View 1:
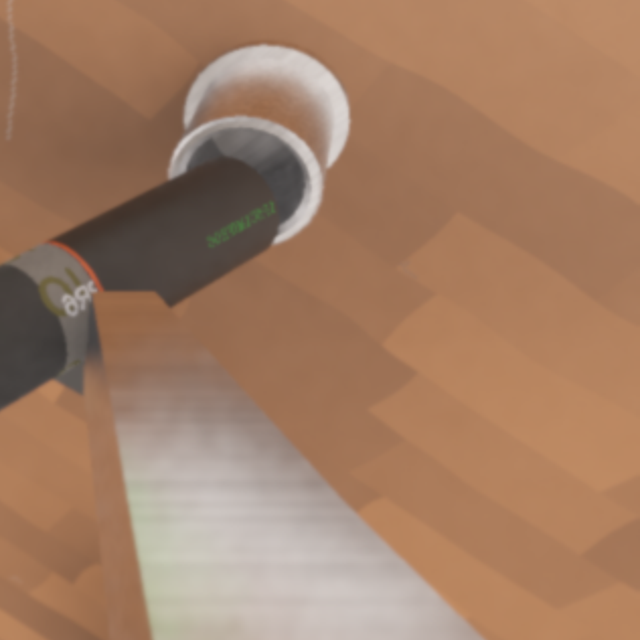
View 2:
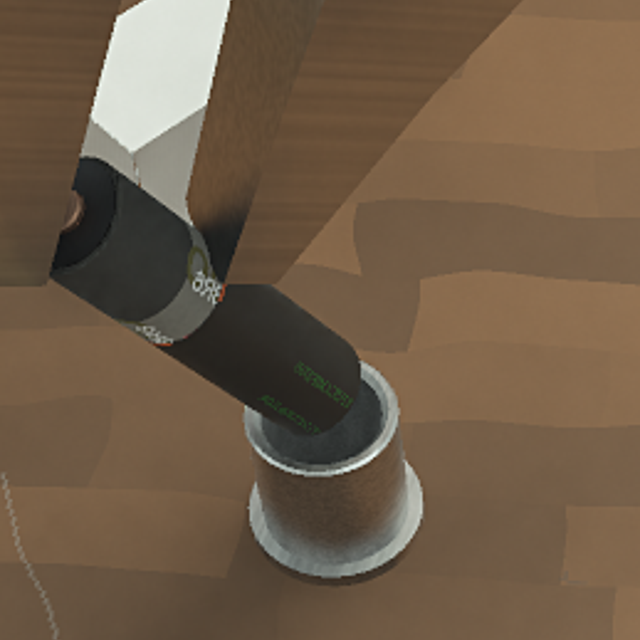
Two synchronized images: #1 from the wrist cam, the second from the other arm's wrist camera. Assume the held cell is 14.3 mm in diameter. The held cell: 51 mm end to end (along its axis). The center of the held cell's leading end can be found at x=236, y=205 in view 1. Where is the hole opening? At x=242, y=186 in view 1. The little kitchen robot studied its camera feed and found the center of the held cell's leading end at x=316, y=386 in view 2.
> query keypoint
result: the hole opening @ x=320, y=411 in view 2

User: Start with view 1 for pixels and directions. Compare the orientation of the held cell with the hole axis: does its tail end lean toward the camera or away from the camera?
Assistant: Away
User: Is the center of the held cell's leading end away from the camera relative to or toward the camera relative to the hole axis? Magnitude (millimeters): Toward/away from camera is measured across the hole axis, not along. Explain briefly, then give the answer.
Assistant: View 1: tip at x=236, y=205, hole at x=242, y=186
View 2: tip at x=316, y=386, hole at x=320, y=411
Let g be the gap along the axis, d the offset away from view 1's camera, and s the offset to the right in view 1
s ≈ 0.0 mm
In view 1 it looks 2.7 mm out along the axis: 0.5 g + 0.87 d = 2.7
In view 2 it looks 3.3 mm out along the axis: 0.63 g - 0.78 d + 0.08 s = 3.3
Solving: g = 5.3 mm, d = 0.1 mm
Answer: Away, 0.1 mm
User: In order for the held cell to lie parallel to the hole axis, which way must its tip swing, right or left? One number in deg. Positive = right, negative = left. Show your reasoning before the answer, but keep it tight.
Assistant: Tip at x=236, y=205
30 mm back along its center line: x=69, y=297
If it were straight, that would be at x=190, y=344
The difference has a component of 132.6 px left
At about 8.99 px/mm, that's 132.6 / 8.99 = 14.7 mm
Its tail end leans asin(14.7 / 30) = 29° that way, so its tip points right
Answer: -29
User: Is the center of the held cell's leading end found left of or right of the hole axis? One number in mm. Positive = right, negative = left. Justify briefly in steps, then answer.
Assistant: Tip at x=236, y=205, hole at x=242, y=186
Gap along the axis ≈ 5.3 mm
Pushed straight in, it lands at x=242, y=186
Its miss has a component of 0.1 px left
Scale that way ≈ 7.45 px/mm
Offset = 0.1 / 7.45 = 0.0 mm
Answer: 0.0
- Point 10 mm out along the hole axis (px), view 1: x=230, y=223
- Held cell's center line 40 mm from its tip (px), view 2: x=125, y=253
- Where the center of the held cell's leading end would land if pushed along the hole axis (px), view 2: x=320, y=411
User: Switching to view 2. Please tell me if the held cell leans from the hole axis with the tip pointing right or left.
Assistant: Right
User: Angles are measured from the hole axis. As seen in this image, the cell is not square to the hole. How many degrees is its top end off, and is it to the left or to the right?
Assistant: 29 degrees, to the left
